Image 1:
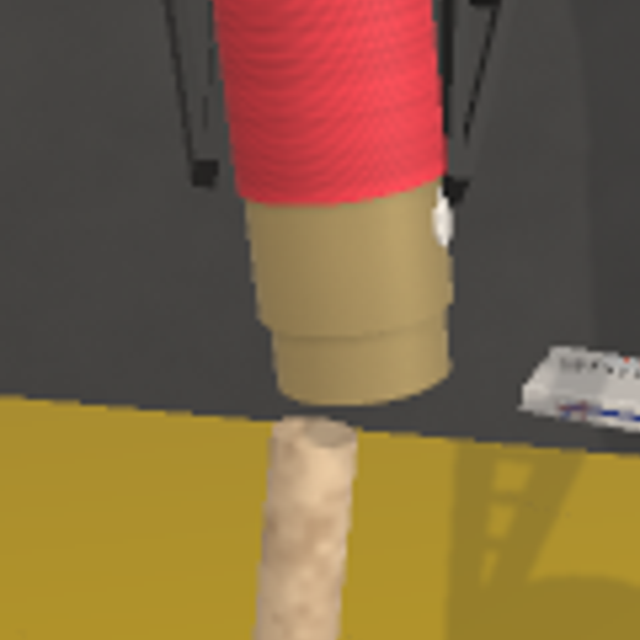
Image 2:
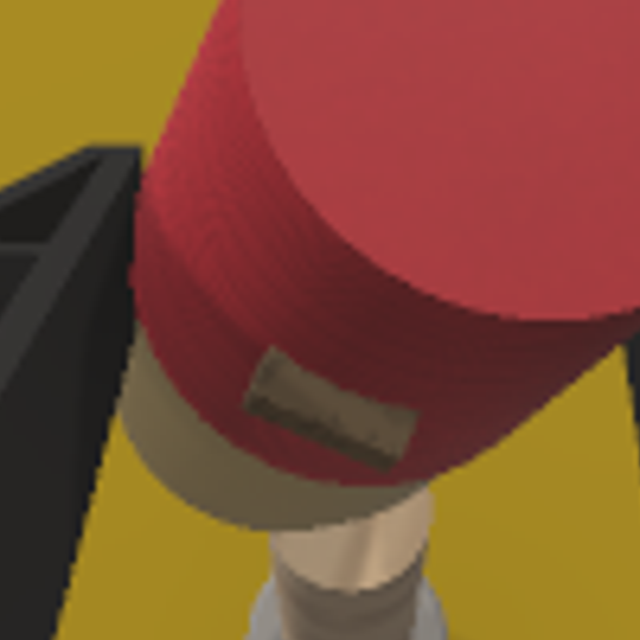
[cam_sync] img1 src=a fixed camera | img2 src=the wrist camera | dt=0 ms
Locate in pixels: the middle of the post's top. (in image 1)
(314,432)

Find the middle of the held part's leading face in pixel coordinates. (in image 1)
(364,376)

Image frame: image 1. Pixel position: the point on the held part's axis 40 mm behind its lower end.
(329,68)

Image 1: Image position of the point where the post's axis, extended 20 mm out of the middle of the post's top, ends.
(327,288)

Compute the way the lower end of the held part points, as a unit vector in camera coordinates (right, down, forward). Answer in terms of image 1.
[0.12, 0.92, 0.38]

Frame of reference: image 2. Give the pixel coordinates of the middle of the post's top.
(348,508)

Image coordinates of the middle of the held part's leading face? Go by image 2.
(276,367)

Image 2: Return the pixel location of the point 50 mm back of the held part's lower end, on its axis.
(456,131)

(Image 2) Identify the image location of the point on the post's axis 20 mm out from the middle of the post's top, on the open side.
(349,444)

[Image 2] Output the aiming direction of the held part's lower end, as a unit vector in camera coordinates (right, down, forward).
[-0.21, 0.27, 0.94]

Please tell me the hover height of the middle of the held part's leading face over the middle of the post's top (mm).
10.6 mm

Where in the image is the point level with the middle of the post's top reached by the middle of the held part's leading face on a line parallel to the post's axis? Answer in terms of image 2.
(280,404)

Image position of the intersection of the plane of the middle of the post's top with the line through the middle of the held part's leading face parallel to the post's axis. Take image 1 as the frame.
(356,453)

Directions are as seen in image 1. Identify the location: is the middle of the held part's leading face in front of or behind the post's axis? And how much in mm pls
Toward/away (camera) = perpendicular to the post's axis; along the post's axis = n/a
in front, 6.6 mm

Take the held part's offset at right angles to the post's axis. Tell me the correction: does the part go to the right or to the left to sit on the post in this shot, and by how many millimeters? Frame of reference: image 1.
To the left, 5.8 millimeters

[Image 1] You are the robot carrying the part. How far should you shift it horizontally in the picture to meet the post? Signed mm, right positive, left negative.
-5.8 mm

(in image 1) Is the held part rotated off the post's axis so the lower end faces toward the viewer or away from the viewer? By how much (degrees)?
away, 1 degree

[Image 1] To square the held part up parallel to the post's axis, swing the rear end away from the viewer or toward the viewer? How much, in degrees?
away, 1 degree

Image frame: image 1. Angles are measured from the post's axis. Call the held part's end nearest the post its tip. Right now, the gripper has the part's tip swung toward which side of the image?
Right

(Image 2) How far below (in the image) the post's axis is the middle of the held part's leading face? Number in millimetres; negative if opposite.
-7.3

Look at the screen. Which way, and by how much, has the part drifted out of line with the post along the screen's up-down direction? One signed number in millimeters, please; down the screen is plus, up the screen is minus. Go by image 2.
-7.3 mm

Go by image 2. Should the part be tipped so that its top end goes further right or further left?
left

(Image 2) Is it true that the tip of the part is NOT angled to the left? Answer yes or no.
no
